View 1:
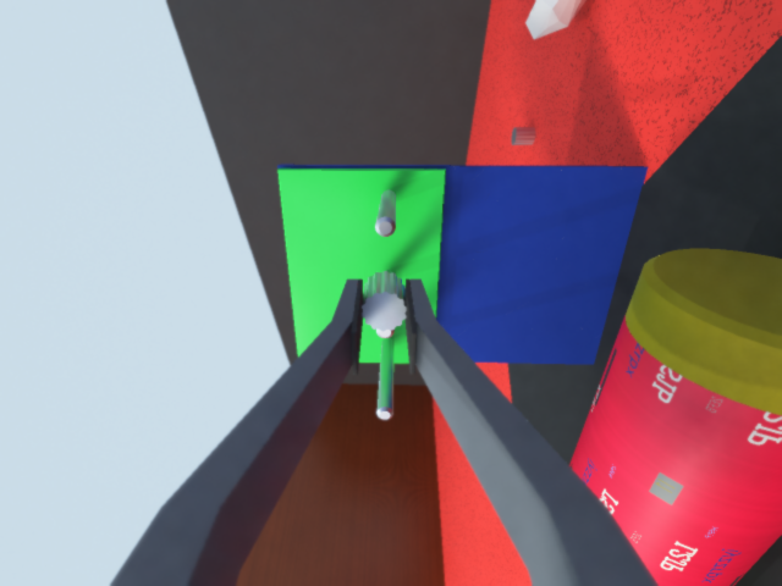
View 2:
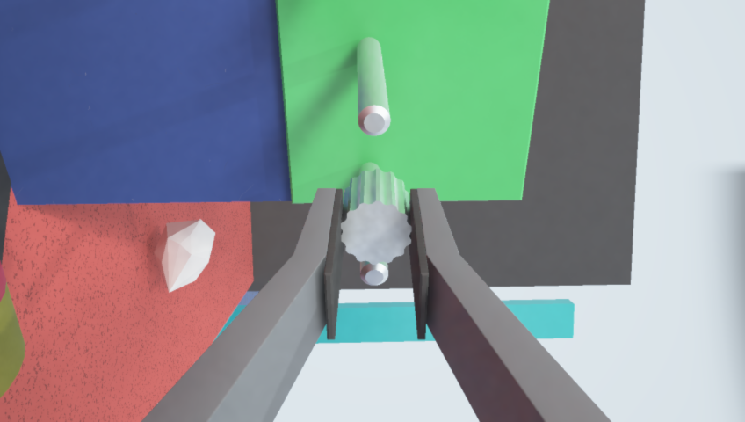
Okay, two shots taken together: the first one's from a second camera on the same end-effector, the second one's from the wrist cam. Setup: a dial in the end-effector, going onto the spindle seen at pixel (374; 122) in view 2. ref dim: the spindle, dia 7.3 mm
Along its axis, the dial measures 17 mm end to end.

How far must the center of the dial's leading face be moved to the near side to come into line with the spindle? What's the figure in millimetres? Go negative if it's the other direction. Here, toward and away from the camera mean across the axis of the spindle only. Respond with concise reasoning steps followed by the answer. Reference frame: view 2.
View 2: leading end at (376, 198), spindle at (374, 122)
View 1: leading end at (384, 289), spindle at (385, 332)
Let g be the gap along the axis, d the offset away from view 2's camera, and s the offset to the right in view 2
s ≈ -0.7 mm
In view 2 it looks 17.7 mm out along the axis: 0.38 g + 0.93 d + 0.01 s = 17.7
In view 1 it looks -16.0 mm out along the axis: 0.5 g - 0.86 d + 0.09 s = -16.0
Solving: g = 0.5 mm, d = 18.8 mm
=> 18.8

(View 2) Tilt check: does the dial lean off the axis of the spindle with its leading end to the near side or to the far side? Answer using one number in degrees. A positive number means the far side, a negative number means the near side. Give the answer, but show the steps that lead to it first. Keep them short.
If it were straight, the dial would be seen about 29° from end-on
It's seen about 26° from end-on
Its back end leans 29 - 26 = 3° to the near side, so its leading end points to the far side
=> 3

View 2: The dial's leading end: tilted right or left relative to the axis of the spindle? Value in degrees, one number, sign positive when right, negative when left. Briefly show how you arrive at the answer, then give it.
Leading end at (376, 198)
10 mm back along its center line: (376, 218)
If it were straight, that would be at (377, 220)
The difference has a component of 1.2 px left
At about 4.51 px/mm, that's 1.2 / 4.51 = 0.3 mm
Its back end leans asin(0.3 / 10) = 2° that way, so its leading end points right
=> 2
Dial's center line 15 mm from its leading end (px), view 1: (384, 309)
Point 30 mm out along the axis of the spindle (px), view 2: (378, 186)
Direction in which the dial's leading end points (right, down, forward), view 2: [0.00, -0.45, 0.89]
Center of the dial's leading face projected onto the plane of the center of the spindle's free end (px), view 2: (376, 197)
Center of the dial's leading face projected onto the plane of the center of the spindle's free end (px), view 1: (384, 288)
